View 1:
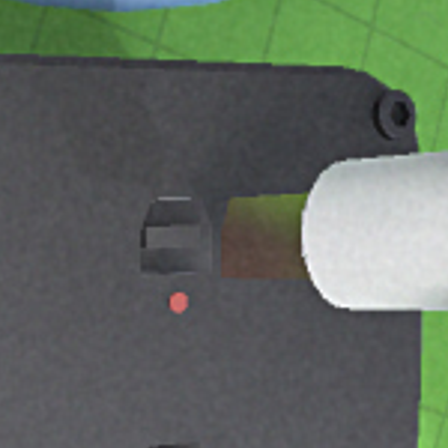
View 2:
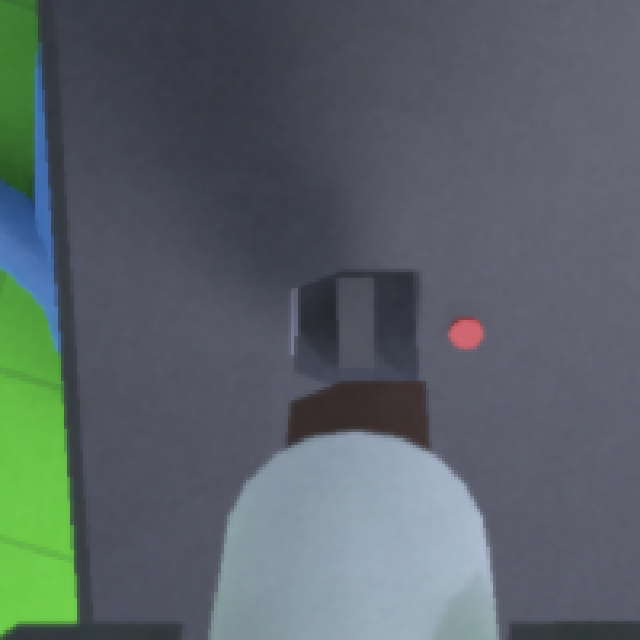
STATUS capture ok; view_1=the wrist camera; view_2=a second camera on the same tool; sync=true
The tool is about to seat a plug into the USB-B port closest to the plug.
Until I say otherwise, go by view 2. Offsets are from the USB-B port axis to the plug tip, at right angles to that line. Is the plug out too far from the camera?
No

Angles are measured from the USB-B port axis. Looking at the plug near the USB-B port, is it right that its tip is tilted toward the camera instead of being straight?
No
